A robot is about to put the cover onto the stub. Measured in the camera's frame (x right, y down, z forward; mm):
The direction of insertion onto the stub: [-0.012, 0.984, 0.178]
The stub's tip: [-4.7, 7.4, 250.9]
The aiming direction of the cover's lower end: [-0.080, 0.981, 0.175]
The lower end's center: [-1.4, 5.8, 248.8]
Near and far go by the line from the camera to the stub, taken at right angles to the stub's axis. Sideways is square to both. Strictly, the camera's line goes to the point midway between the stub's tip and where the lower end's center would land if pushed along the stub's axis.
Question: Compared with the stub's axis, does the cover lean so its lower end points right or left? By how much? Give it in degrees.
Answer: 4° left
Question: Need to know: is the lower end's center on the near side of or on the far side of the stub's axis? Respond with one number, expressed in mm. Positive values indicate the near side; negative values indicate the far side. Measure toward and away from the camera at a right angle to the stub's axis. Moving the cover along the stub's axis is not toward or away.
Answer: 1.8
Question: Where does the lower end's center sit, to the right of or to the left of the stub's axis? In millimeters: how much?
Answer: 3.3 mm right
